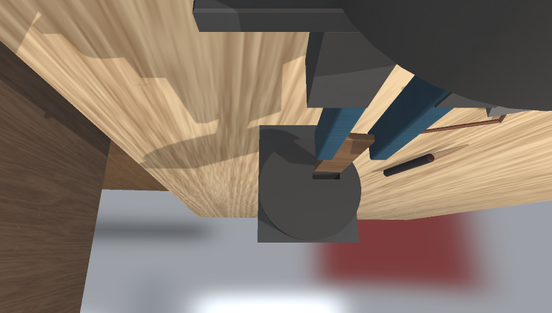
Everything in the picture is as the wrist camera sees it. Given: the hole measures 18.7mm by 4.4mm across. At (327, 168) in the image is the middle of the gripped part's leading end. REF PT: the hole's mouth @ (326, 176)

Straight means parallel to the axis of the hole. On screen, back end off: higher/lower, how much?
Higher, 5°

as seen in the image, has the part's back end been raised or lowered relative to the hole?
it's been raised.

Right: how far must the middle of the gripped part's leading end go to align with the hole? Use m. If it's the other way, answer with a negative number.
0.001

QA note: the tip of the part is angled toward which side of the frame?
Left

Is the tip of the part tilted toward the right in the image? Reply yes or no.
no

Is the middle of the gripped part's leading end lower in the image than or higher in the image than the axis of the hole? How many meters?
0.002 m higher

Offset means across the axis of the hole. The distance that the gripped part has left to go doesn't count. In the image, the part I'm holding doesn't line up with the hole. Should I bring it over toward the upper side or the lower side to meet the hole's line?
lower
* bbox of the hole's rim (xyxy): [312, 172, 340, 179]
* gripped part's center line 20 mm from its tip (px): (338, 157)
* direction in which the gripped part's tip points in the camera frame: [-0.15, 0.38, 0.91]
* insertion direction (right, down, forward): [0.00, 0.29, 0.96]
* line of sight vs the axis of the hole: 16°
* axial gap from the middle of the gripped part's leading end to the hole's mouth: 0.010 m
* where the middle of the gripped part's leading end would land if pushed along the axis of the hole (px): (325, 172)
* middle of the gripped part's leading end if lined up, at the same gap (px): (328, 172)
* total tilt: 10°
